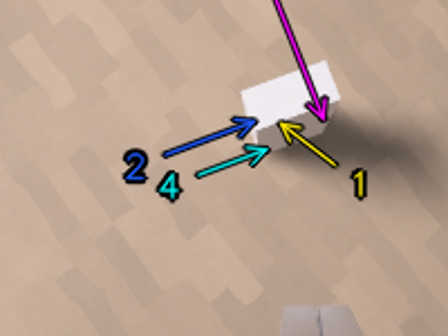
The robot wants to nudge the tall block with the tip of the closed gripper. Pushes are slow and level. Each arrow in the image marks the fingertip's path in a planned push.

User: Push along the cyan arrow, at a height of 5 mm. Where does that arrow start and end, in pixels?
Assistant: From (198, 175) to (266, 149)

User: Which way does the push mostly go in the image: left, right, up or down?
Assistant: right

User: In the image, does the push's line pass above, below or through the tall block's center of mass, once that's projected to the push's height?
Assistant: Below it

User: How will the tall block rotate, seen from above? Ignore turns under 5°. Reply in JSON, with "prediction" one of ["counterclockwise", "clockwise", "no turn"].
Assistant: {"prediction": "counterclockwise"}
